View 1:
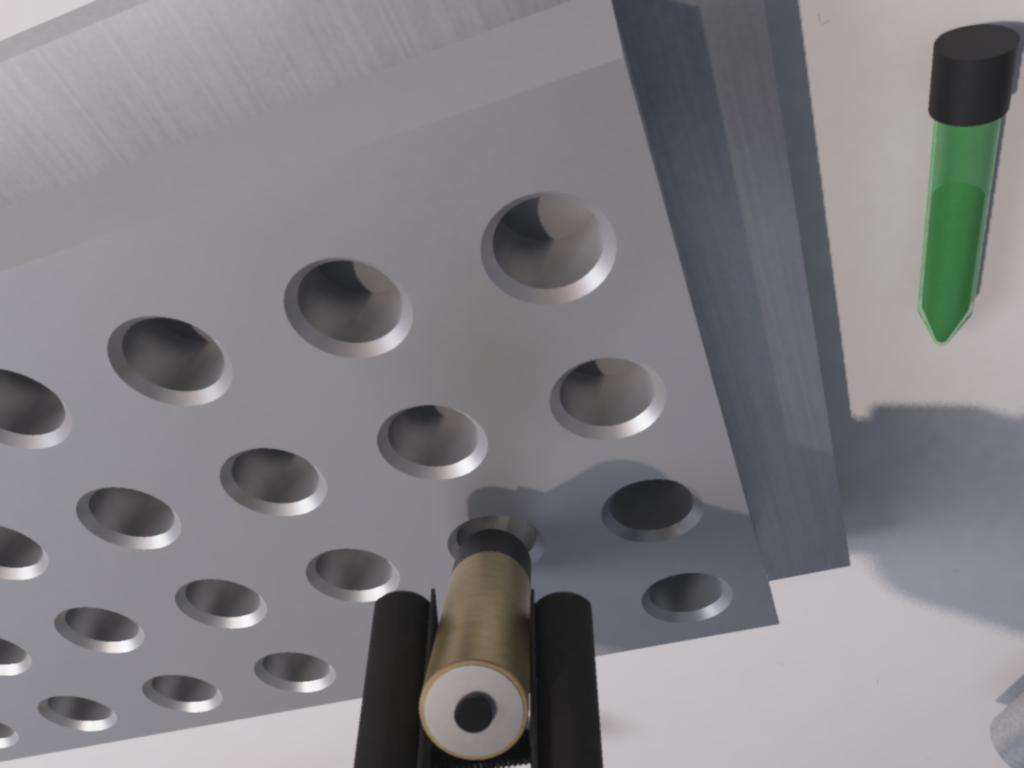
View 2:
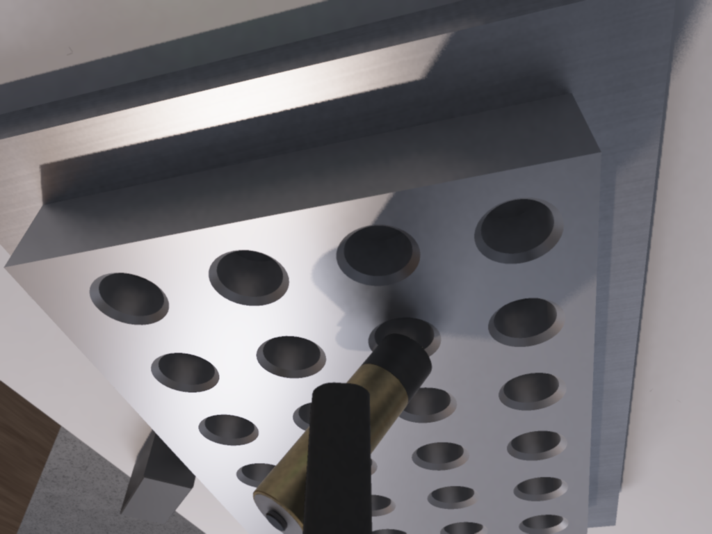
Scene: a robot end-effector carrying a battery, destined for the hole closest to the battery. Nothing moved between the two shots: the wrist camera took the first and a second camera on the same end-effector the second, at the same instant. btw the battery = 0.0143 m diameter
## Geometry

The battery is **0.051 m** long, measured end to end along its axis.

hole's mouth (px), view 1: [496, 545]
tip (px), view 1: [493, 564]
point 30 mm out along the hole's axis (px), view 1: [493, 696]
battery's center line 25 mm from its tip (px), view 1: [485, 624]
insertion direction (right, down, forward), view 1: [0.00, -0.69, 0.72]
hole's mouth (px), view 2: [404, 341]
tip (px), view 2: [407, 355]
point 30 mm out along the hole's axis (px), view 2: [410, 449]
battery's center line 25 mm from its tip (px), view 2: [350, 427]
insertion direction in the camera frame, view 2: [0.01, -0.70, 0.72]
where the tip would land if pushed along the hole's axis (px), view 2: [406, 342]
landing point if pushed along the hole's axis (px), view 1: [493, 547]
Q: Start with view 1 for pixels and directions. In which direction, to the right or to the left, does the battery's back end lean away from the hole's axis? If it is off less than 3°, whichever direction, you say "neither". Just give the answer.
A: neither
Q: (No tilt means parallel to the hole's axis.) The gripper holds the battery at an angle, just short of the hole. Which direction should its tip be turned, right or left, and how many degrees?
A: Left, 2 degrees
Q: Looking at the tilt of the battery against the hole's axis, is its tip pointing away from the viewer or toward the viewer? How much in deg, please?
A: 33° away
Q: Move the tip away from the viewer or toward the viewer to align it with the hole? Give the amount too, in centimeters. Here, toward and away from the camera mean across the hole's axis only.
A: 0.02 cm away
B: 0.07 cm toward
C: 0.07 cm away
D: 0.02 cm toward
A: B
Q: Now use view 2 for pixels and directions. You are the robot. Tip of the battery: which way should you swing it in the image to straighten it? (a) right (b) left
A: b
